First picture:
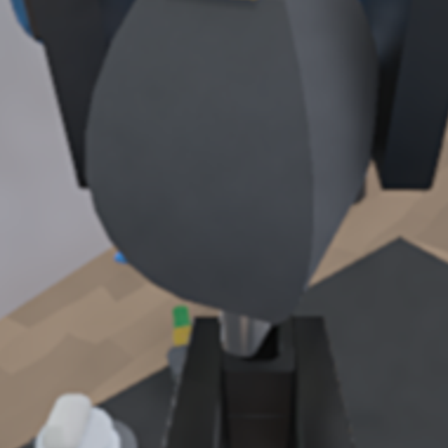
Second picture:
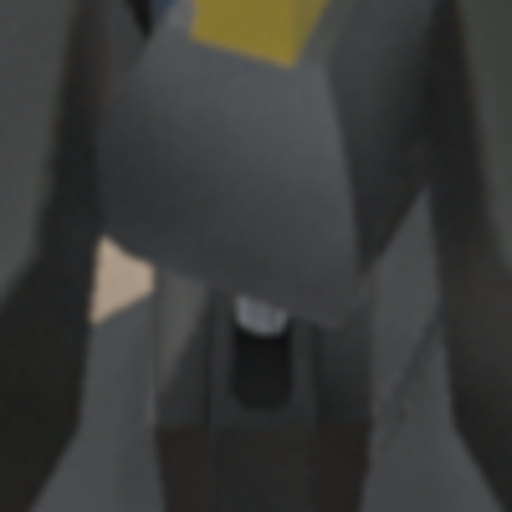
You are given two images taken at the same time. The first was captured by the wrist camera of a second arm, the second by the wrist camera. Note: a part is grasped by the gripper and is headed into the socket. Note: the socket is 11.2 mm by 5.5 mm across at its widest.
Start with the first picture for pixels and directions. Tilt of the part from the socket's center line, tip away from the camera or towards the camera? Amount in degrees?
0.0°
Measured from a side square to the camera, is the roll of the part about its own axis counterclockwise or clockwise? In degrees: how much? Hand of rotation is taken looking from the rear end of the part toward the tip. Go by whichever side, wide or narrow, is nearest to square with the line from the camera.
22.6° clockwise
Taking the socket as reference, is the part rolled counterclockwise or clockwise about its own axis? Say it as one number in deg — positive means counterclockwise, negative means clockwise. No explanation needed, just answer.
-21.4
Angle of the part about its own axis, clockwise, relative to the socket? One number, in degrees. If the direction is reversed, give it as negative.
21.4
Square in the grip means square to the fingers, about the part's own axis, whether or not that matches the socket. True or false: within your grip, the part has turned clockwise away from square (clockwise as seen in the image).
True
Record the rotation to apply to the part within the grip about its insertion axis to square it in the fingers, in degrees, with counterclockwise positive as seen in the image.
+21.4°
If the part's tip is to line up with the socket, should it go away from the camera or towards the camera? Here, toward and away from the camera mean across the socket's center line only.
Away
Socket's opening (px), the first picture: (258, 330)
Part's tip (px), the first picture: (250, 330)
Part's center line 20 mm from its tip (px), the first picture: (248, 180)
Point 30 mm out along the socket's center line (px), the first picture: (259, 98)
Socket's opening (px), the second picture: (263, 349)
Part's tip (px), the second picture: (275, 287)
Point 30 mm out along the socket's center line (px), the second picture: (262, 133)
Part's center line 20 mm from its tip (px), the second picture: (277, 145)
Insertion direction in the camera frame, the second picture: [-0.02, 0.69, 0.72]
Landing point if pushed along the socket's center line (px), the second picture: (275, 310)
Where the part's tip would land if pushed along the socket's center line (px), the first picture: (250, 351)
